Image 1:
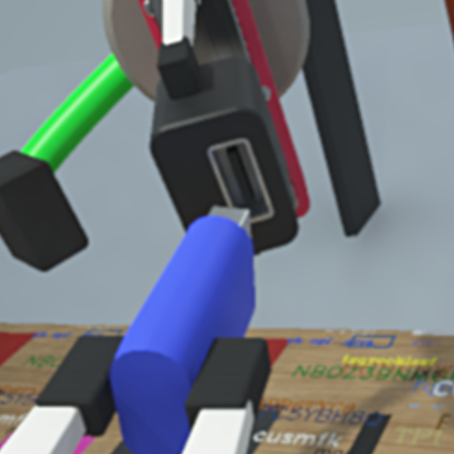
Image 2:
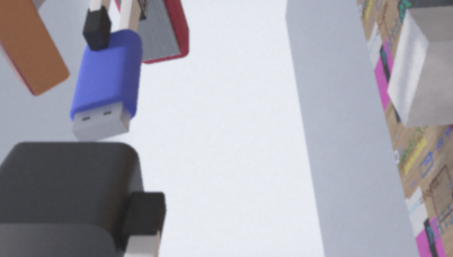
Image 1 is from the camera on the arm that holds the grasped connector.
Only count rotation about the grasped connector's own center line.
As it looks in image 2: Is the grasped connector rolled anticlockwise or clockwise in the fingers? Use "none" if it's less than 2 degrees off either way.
anticlockwise

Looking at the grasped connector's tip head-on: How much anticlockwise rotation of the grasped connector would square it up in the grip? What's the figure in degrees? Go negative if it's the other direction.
-5
